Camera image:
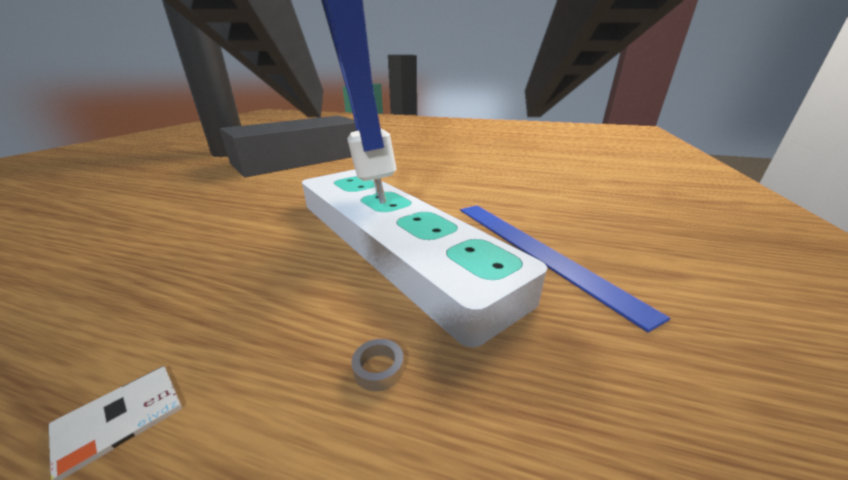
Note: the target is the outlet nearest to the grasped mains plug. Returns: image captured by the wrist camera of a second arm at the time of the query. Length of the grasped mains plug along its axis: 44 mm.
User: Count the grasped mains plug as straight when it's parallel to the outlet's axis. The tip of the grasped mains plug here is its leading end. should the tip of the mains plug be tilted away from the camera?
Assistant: yes
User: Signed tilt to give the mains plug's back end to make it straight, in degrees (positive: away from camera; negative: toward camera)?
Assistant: -5.7°
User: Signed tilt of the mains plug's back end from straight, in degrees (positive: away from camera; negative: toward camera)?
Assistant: +5.7°
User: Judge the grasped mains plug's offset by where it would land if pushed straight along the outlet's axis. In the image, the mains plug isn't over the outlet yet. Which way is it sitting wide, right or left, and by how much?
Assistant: Left, 2.9 mm
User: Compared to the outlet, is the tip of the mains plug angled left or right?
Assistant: Right.
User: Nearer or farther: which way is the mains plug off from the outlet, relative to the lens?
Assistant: Nearer
